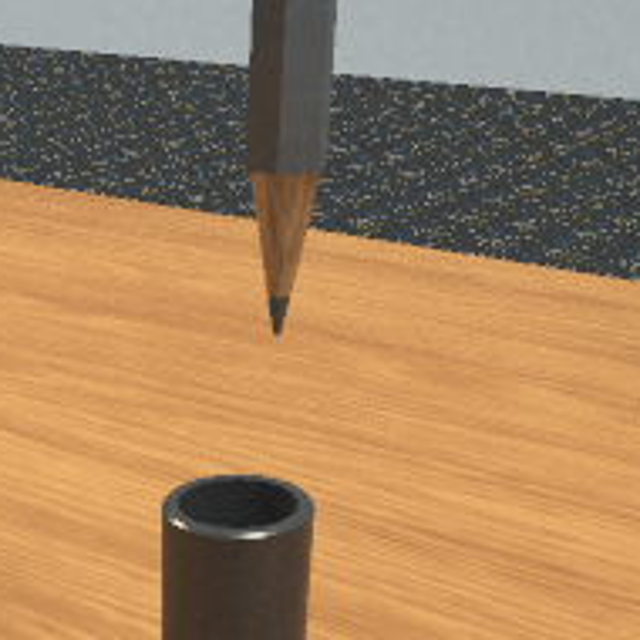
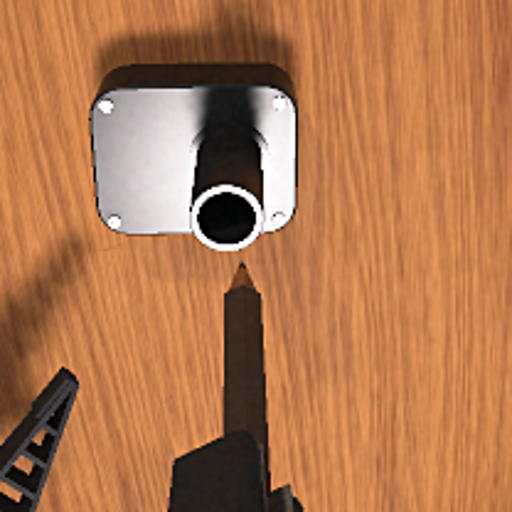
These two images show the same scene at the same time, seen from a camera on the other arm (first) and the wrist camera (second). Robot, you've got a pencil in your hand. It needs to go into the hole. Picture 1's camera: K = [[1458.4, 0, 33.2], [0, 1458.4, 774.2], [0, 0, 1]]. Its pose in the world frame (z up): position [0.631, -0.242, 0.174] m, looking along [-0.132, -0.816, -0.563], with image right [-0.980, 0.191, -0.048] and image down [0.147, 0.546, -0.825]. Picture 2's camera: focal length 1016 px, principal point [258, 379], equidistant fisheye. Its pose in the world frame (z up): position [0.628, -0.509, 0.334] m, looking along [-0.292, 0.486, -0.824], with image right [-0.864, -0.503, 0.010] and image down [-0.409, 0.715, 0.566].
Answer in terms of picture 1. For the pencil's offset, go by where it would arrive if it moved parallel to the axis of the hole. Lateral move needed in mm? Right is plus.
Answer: -4.0 mm
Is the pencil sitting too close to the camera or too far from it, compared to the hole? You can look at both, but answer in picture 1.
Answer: Too far
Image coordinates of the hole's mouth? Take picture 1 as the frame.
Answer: [237, 502]
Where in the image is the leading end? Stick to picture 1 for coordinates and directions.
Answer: [276, 333]
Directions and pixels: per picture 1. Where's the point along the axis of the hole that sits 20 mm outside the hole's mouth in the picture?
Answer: [242, 348]
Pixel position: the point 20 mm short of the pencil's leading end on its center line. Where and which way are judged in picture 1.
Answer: [286, 156]
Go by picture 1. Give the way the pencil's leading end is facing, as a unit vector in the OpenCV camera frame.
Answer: [0.04, 0.83, 0.56]
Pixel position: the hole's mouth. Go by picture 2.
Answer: [226, 218]
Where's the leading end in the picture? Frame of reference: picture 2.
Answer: [241, 263]
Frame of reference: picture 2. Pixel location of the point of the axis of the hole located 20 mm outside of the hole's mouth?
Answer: [225, 254]
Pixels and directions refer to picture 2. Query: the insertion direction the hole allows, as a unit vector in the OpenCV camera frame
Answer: [-0.01, -0.57, 0.82]
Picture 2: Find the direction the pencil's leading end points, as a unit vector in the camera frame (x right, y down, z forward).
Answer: [-0.02, -0.57, 0.82]
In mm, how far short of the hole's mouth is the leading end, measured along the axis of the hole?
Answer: 21.1 mm
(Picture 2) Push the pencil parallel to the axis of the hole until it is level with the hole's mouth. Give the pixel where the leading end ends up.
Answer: [242, 225]
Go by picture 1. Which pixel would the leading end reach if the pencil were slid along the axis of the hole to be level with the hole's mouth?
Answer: [269, 497]
